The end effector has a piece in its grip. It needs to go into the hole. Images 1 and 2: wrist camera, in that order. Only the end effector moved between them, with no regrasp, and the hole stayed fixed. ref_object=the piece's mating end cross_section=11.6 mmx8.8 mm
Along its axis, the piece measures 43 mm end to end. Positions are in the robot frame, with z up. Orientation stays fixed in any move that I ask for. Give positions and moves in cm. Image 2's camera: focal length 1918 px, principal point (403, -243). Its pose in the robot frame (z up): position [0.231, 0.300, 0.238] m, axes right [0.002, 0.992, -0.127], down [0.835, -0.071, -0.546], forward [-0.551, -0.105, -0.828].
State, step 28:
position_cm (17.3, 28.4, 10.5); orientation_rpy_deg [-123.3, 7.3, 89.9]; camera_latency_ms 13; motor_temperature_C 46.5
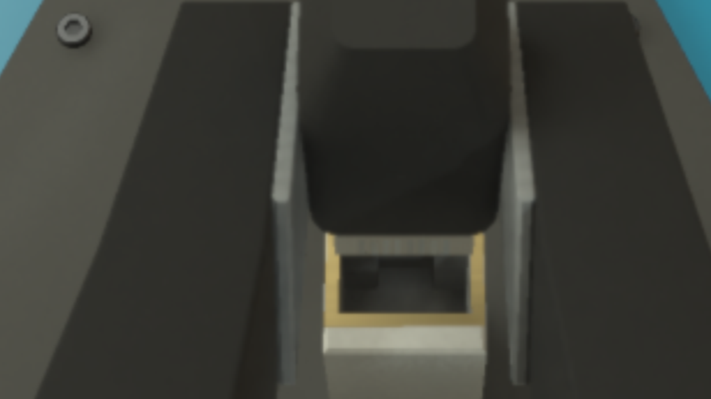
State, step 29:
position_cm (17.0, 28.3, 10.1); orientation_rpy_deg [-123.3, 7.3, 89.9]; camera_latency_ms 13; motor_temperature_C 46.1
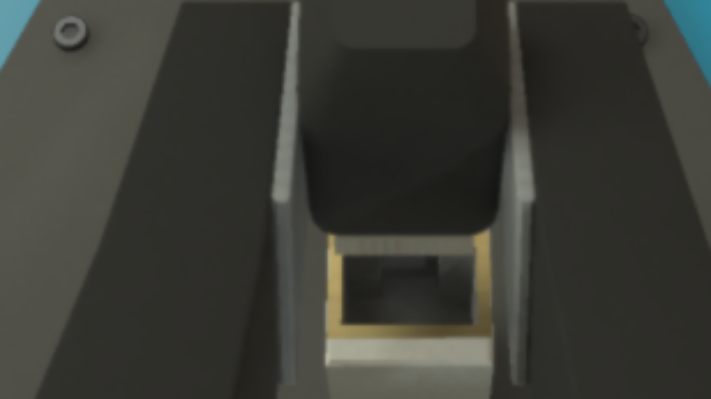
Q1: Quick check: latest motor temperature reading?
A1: 46.1 C
